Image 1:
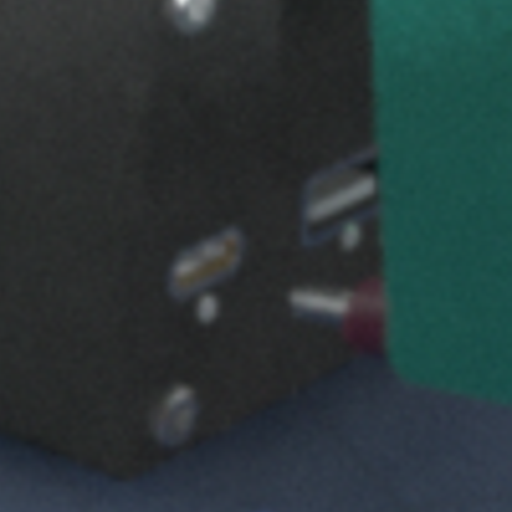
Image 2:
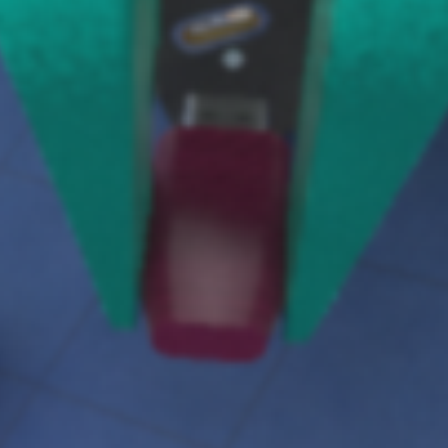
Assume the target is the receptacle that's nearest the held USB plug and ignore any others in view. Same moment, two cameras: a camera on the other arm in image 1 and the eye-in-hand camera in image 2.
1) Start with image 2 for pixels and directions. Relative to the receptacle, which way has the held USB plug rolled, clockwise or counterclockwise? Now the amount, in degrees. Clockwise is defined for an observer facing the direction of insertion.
Clockwise, 22 degrees
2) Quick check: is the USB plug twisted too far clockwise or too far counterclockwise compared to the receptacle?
clockwise
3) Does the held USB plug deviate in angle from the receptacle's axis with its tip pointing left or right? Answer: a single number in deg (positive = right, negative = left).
3
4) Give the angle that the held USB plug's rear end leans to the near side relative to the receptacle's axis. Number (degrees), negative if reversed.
6
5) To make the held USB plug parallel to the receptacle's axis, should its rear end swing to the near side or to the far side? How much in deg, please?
Far side, 6 degrees
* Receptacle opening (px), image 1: [206, 263]
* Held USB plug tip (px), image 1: [317, 303]
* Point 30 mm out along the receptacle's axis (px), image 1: [506, 367]
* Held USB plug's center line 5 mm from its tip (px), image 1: [367, 313]
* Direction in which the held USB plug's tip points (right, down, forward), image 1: [-0.71, -0.20, 0.67]
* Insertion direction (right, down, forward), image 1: [-0.72, -0.31, 0.62]
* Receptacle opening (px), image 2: [220, 27]
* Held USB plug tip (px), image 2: [227, 105]
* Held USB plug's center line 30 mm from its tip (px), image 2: [209, 322]
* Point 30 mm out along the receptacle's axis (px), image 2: [218, 249]
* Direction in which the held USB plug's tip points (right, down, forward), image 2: [0.10, -0.79, 0.61]
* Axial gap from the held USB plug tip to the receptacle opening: 11.1 mm
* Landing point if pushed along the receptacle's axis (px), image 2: [227, 28]
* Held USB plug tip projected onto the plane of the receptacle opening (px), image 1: [210, 266]
